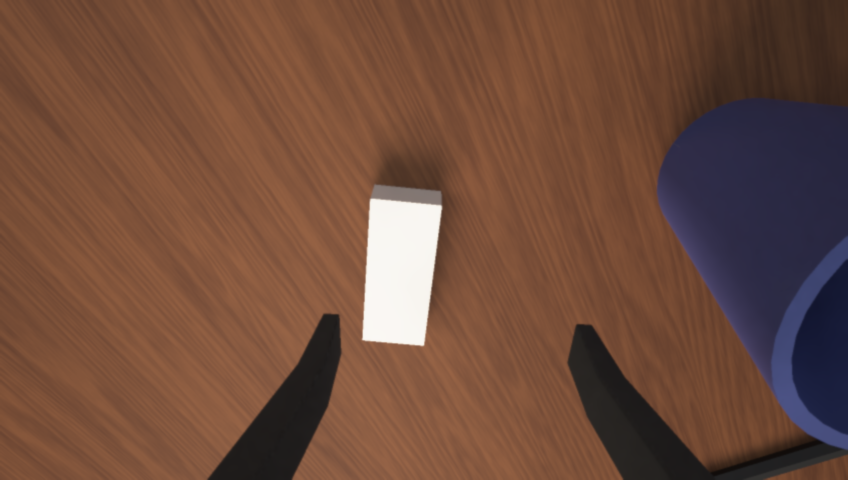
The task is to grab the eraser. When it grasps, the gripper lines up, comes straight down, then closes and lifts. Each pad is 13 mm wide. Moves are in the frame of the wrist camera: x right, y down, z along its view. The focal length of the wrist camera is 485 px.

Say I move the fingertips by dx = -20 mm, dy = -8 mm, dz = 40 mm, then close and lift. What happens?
It's held firmly, and lifts cleanly.

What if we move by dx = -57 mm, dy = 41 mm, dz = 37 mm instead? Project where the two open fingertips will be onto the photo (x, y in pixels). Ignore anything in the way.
[189, 434] and [368, 441]

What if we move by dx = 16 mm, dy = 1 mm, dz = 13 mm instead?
[405, 331] and [615, 339]

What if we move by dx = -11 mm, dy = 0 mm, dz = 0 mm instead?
[298, 334] and [528, 344]

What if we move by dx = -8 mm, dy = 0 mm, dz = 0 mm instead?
[311, 334] and [541, 344]
